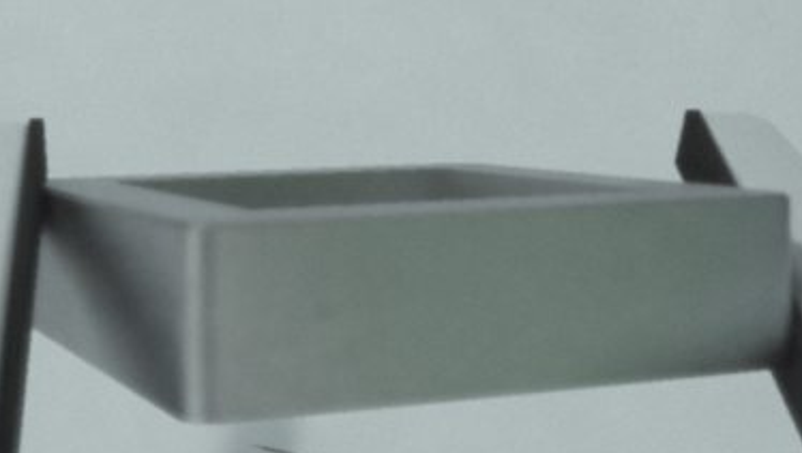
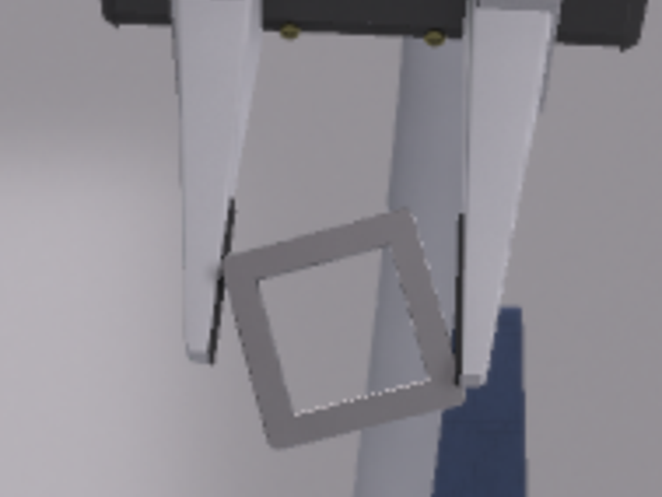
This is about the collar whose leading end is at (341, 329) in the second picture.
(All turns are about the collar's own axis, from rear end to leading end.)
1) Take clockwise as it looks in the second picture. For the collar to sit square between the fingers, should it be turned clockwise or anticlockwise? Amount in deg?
19° clockwise
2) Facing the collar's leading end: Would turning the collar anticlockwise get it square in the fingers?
No
